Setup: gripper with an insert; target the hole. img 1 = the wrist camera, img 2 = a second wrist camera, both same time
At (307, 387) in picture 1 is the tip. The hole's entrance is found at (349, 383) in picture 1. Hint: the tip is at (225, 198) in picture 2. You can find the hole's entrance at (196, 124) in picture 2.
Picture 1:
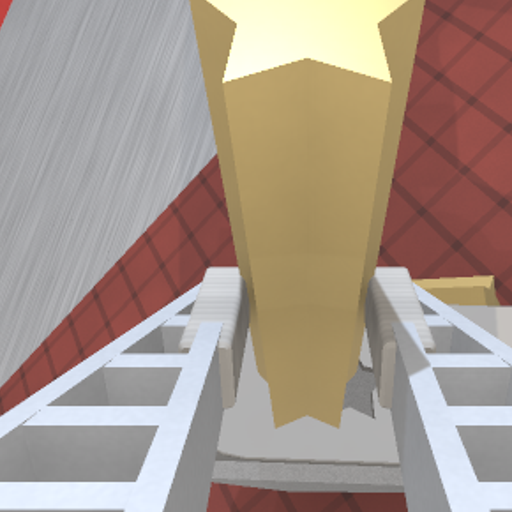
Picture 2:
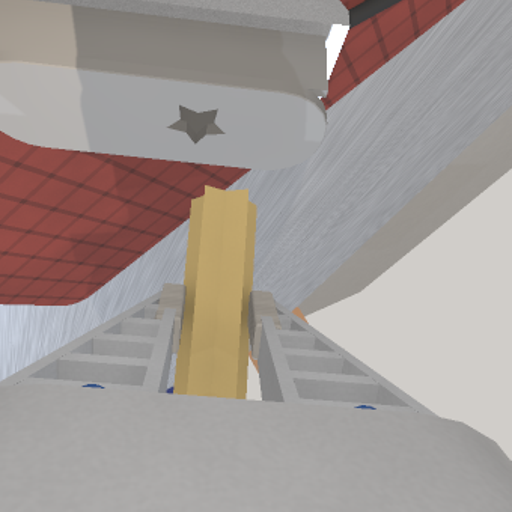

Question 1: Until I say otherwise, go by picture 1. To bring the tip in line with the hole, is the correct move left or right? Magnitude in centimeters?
1.03 cm right

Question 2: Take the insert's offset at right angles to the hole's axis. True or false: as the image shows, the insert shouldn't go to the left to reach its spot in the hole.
True
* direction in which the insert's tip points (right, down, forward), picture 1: [0.00, 0.50, 0.87]
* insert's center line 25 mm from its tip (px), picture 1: (307, 328)

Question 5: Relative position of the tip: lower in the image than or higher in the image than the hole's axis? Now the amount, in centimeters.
0.80 cm lower

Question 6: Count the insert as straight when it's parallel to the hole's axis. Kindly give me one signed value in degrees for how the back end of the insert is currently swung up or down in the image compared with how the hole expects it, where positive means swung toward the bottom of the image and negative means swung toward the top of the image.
-9°

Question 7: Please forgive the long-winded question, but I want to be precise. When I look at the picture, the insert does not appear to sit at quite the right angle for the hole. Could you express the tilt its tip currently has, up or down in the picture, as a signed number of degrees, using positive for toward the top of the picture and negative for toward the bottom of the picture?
-9°
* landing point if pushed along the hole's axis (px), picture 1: (308, 416)
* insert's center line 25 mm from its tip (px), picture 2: (218, 283)
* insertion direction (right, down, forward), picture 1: [0.01, 0.35, 0.93]
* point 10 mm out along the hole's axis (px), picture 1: (352, 374)
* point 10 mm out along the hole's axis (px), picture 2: (194, 149)
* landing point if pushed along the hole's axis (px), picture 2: (230, 110)

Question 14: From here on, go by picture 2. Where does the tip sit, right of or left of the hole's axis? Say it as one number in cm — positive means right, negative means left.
1.03

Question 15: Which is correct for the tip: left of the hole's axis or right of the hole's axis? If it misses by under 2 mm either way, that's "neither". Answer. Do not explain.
right

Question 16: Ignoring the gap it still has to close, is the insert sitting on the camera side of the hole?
Yes

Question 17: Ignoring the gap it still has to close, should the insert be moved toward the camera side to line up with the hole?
No

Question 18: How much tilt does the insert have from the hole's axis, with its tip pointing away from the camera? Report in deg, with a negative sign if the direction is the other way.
-9

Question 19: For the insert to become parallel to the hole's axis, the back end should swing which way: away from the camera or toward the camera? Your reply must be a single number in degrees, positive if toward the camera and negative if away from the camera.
9
